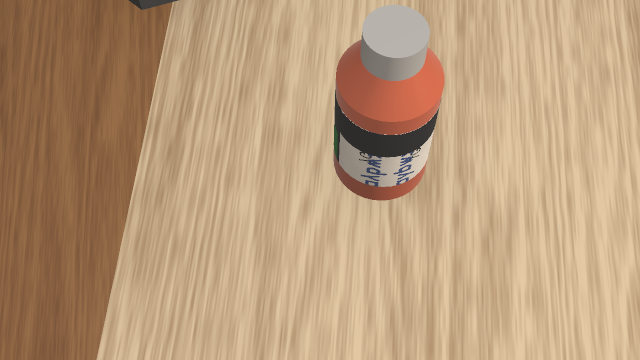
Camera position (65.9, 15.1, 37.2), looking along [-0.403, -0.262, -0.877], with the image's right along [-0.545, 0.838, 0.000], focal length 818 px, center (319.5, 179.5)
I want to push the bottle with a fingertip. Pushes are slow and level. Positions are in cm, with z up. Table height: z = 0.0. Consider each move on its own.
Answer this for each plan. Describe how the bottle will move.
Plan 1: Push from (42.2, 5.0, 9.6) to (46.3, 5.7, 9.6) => It starts to tip over.
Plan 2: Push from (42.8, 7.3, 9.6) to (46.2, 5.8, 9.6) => It starts to tip over.
